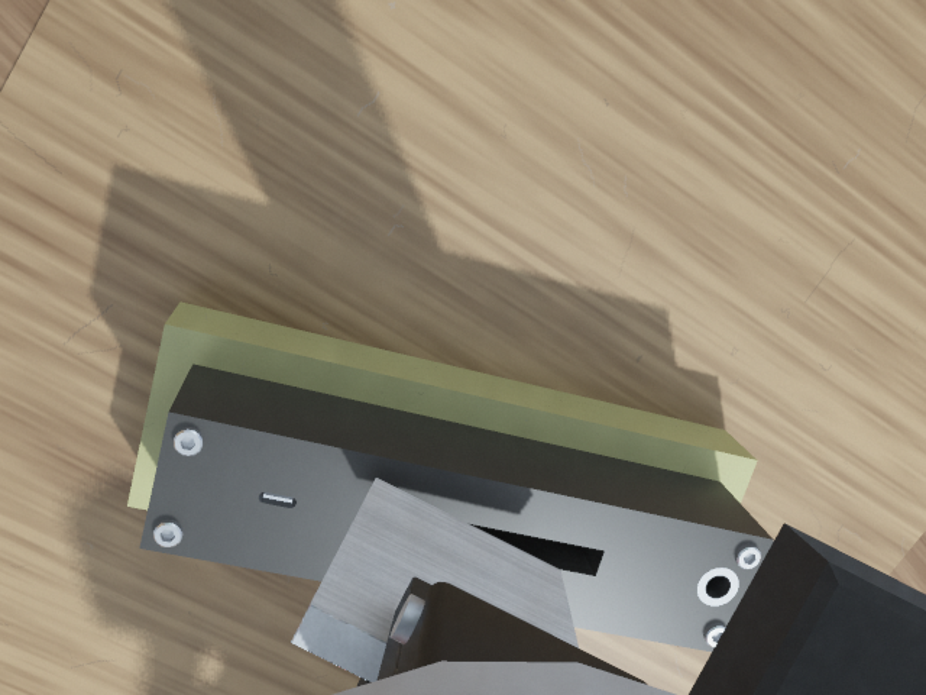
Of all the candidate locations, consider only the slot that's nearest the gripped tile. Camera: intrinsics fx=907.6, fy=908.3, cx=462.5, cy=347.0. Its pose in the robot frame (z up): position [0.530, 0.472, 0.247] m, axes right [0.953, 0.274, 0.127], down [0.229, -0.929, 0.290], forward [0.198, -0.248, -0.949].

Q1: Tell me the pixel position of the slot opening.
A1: [508, 545]

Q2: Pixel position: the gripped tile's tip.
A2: [462, 535]

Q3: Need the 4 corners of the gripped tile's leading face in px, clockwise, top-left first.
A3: [376, 477], [560, 569], [547, 594], [363, 501]

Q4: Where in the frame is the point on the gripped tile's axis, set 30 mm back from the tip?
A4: [457, 582]

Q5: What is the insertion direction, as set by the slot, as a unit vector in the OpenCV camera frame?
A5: [-0.13, -0.29, 0.95]

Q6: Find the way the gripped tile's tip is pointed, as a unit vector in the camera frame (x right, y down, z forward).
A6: [0.03, -0.09, 1.00]

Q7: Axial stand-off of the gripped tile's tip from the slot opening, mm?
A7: 9 mm

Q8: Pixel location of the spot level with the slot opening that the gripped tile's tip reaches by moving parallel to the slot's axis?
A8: [457, 516]

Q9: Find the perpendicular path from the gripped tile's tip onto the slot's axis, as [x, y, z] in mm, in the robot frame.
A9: [14.3, -4.8, 0.0]

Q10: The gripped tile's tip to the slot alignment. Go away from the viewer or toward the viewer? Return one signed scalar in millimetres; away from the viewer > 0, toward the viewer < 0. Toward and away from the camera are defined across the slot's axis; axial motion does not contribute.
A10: 12

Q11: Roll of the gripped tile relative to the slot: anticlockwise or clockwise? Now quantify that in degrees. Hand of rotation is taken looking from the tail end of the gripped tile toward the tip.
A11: clockwise, 11 degrees

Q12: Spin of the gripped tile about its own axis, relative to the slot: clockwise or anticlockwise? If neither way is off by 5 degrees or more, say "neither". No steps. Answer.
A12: clockwise

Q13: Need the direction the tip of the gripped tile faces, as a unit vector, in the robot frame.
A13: [0.20, -0.15, -0.97]

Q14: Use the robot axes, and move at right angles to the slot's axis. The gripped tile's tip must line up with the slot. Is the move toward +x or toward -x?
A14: +x

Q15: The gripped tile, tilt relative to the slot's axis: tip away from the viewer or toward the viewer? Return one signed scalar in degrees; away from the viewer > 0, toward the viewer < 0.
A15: 14

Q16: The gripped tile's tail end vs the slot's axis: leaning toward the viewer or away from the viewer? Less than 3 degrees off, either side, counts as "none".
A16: toward

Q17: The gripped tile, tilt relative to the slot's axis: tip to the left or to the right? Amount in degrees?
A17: right, 5 degrees
